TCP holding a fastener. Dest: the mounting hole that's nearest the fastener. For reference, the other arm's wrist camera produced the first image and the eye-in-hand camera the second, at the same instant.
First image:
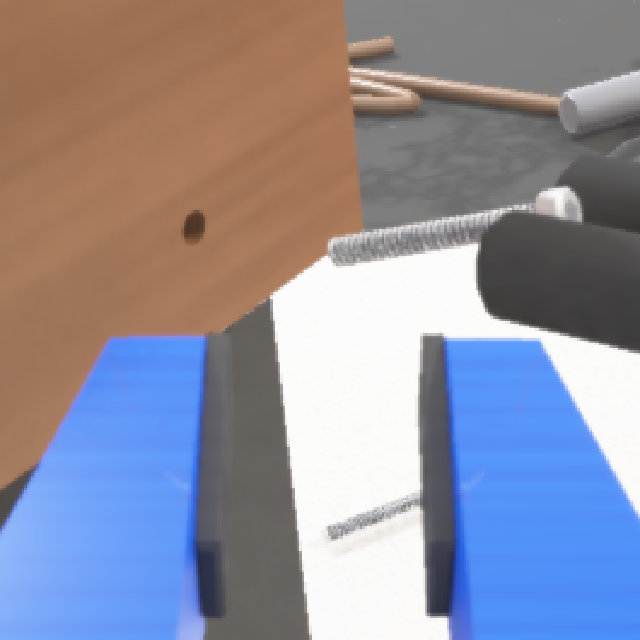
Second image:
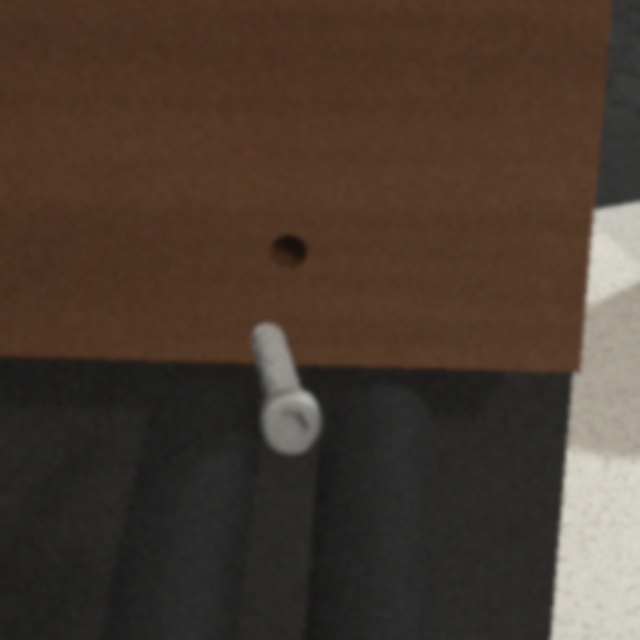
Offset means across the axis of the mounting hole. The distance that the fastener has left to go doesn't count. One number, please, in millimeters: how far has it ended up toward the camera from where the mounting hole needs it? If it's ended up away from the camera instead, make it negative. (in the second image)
+1 mm
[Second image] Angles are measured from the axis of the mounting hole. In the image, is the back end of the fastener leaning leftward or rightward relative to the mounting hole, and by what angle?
Rightward, 6°
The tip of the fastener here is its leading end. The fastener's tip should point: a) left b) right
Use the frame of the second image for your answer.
b
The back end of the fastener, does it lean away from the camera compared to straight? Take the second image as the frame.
No
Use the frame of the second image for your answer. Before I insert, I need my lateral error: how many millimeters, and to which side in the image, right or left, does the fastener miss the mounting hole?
1 mm, left
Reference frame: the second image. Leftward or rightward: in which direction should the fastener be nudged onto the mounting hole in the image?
Rightward
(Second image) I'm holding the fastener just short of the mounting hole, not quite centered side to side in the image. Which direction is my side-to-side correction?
Rightward.
